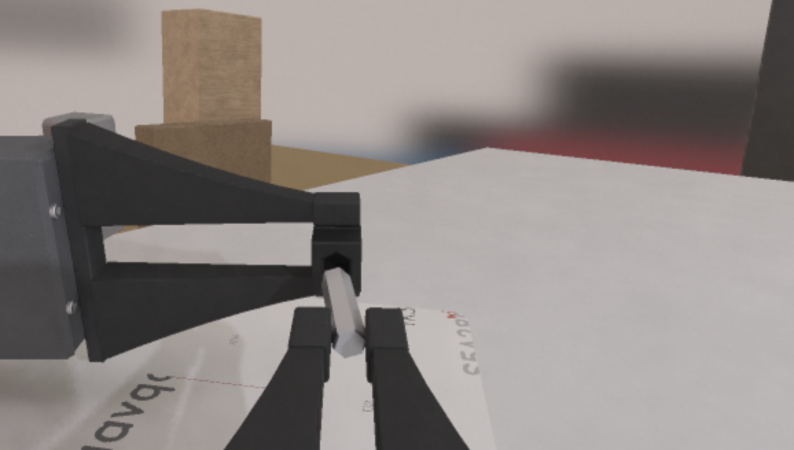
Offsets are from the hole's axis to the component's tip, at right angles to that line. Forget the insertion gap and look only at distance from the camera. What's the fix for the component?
Move it away from the camera.
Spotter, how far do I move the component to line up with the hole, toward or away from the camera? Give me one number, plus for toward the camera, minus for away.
-2 mm
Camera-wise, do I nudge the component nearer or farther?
farther
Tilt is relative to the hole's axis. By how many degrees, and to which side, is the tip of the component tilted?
8° to the left
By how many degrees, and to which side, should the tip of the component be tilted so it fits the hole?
8° to the right
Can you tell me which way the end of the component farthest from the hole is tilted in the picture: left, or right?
Right
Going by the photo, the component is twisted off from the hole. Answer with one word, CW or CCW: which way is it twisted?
CW
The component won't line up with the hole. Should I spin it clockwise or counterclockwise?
Spin it 16° counterclockwise.
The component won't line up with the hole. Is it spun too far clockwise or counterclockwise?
It's spun 16° too far clockwise.
